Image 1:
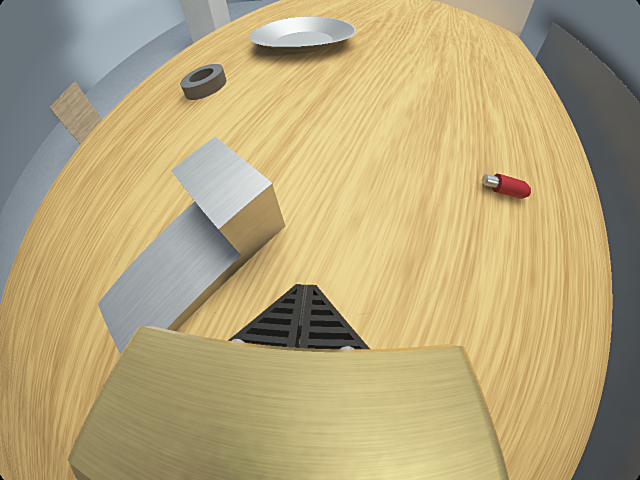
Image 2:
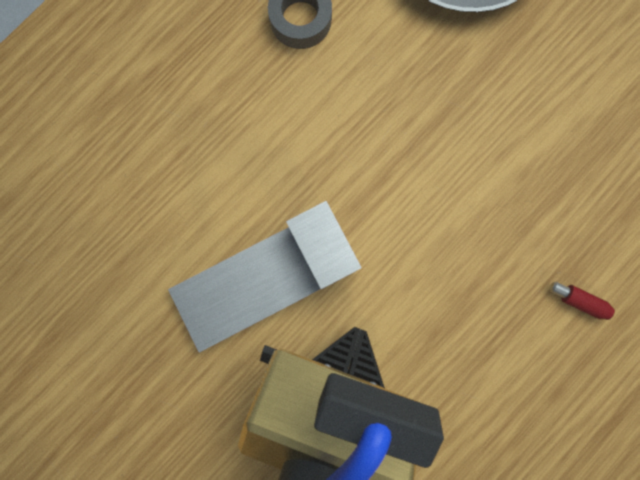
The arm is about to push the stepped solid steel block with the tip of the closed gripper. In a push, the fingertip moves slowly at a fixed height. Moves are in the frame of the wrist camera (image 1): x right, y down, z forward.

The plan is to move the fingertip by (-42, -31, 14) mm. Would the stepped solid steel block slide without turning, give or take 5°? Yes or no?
No
